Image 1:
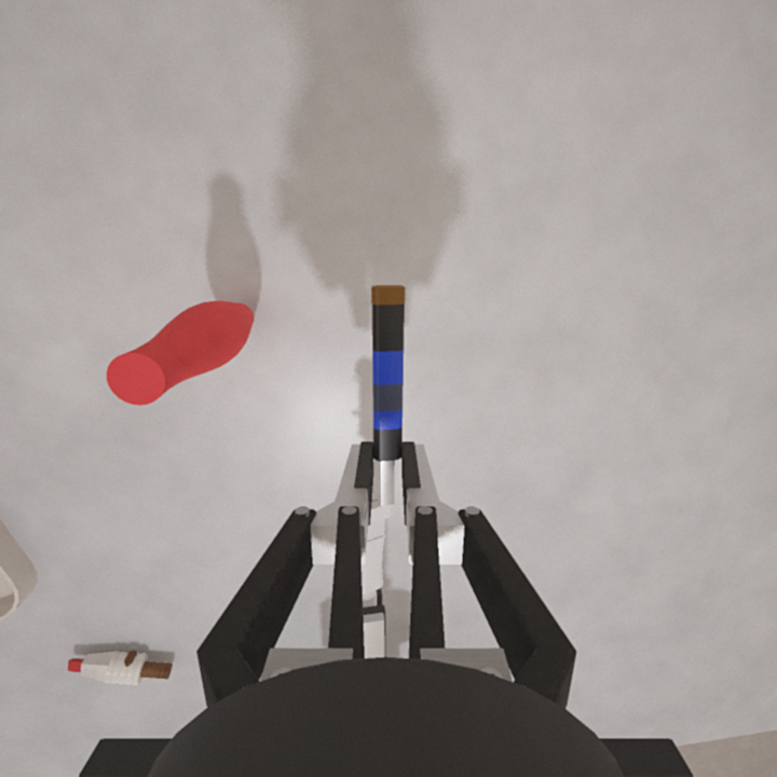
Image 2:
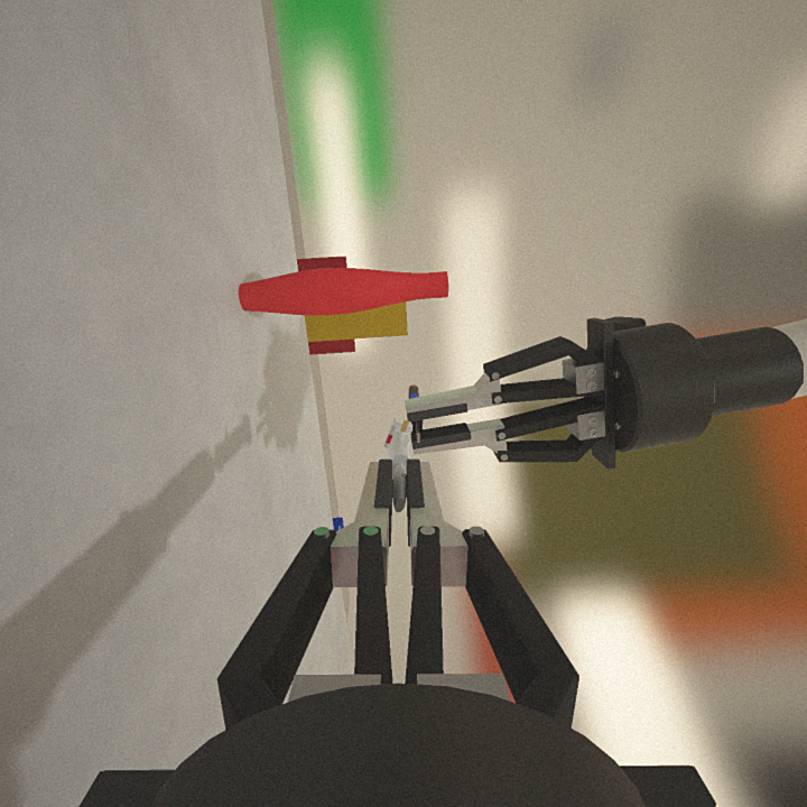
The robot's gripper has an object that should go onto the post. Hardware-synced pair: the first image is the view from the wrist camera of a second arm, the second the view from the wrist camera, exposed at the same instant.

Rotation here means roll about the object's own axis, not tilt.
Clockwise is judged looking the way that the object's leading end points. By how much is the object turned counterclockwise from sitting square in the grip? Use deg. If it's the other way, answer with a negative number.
-22
